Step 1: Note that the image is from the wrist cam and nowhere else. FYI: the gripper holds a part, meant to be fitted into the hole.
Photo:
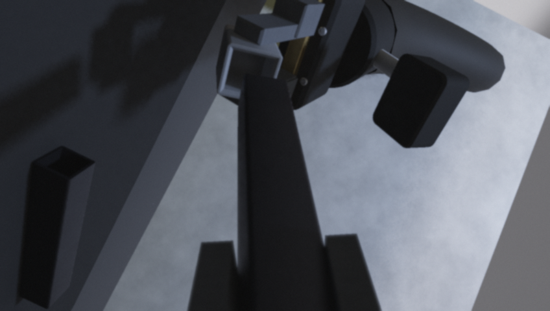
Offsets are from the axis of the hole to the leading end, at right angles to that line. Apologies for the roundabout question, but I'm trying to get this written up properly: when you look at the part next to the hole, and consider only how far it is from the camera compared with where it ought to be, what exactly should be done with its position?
Move it closer to the camera

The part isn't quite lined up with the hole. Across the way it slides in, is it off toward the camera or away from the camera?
away

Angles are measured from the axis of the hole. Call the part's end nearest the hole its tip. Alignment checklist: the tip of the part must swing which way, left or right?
left

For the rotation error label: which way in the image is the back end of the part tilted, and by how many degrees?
Left, 5°

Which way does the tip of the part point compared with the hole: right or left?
Right

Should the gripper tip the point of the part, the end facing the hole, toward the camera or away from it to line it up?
Away from it

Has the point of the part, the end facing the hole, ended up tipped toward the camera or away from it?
Toward the camera

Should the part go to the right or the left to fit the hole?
It should go to the left.

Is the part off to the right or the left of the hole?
It's off to the right.

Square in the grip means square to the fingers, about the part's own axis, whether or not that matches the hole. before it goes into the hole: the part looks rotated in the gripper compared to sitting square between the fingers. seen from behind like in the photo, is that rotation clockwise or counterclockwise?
clockwise

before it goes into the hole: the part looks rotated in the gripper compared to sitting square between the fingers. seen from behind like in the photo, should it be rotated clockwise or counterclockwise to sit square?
counterclockwise

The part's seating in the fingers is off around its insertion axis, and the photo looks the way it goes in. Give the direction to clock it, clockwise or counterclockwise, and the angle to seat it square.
counterclockwise, 15°

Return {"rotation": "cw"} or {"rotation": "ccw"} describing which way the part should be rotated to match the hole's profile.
{"rotation": "cw"}

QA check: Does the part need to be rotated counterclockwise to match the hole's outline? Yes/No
No

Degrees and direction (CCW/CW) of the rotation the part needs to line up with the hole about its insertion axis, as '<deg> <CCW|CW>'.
5 CW
